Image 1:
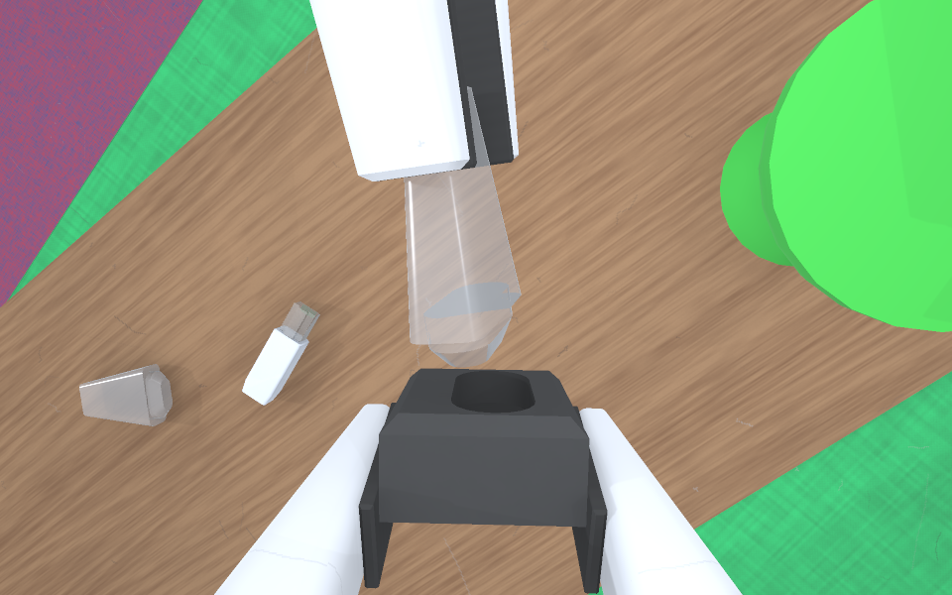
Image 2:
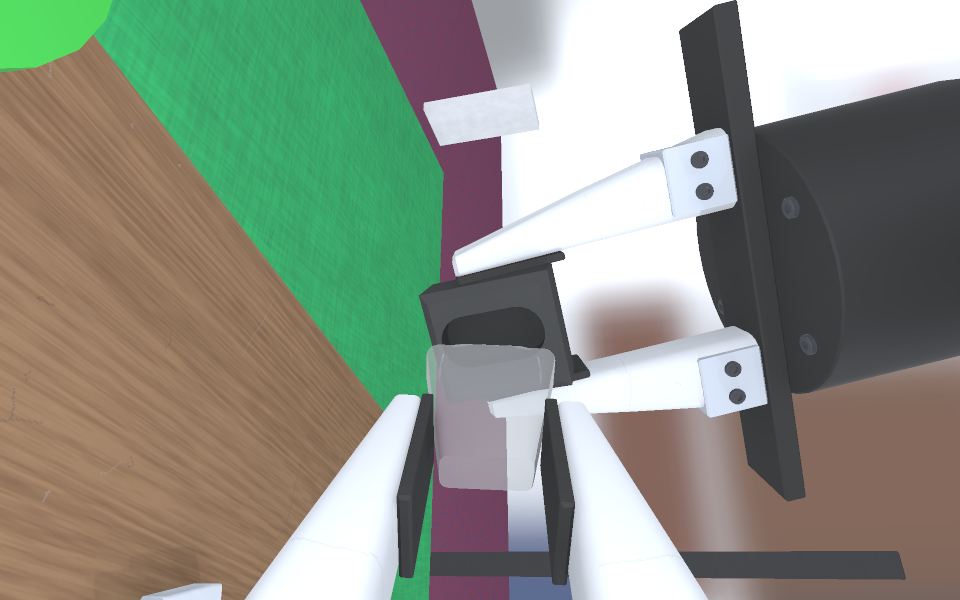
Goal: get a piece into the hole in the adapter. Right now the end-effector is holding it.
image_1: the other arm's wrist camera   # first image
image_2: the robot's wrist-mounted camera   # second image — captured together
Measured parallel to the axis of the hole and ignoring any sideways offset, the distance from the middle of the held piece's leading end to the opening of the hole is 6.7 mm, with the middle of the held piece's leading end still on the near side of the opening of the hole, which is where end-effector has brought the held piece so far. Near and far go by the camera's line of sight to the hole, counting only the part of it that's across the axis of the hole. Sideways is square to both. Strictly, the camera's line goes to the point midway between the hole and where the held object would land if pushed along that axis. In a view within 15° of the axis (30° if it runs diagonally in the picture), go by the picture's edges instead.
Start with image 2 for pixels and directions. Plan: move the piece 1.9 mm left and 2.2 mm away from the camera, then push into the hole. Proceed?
Not yet. That move goes the wrong way. Tilt the piece's rear end 11 deg left and 2 deg towards the camera, pivoting on its tip. Turn it 16 deg counterclockwise, as seen from its rear end. Move the piece 1.9 mm left and 2.2 mm towards the camera. Then push it straight in.

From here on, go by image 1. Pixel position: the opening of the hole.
(492, 388)

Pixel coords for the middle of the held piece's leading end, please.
(476, 351)

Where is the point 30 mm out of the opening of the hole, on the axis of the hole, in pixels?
(495, 216)

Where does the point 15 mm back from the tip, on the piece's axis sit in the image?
(464, 266)

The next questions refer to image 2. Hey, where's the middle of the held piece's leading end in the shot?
(490, 357)

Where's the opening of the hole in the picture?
(492, 337)

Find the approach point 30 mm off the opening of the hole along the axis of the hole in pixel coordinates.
(467, 383)

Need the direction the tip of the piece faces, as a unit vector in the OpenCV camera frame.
[0.03, -0.36, 0.93]

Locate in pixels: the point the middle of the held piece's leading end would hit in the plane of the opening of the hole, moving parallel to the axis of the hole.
(495, 348)

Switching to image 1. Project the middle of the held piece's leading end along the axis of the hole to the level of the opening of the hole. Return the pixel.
(475, 388)

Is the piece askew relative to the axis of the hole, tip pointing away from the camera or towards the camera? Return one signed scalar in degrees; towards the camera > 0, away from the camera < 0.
-7

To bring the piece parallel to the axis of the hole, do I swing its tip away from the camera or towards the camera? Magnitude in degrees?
7 deg towards
